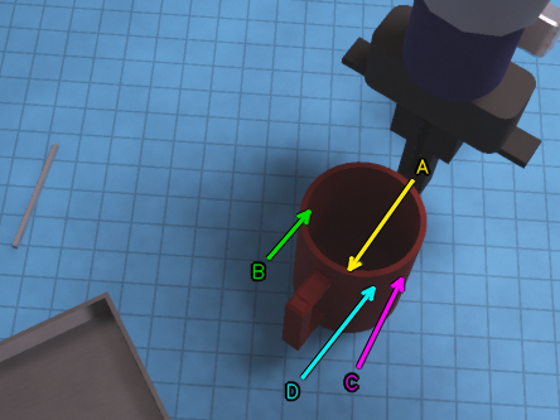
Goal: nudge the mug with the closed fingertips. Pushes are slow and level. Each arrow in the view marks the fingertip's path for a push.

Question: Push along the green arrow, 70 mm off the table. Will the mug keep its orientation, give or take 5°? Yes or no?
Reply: No
